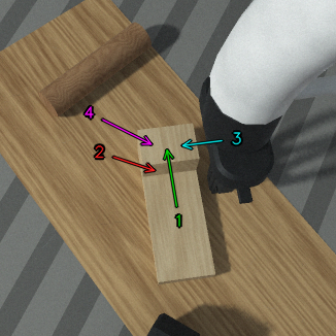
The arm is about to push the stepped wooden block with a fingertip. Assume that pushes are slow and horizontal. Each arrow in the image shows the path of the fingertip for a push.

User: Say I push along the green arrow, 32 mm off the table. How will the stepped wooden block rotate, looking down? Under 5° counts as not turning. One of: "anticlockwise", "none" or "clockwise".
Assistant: none

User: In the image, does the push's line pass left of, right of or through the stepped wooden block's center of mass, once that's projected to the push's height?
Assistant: Through it

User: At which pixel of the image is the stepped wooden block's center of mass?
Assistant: (171, 186)

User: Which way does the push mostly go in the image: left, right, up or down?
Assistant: up

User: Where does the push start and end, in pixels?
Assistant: From (176, 206) to (167, 150)
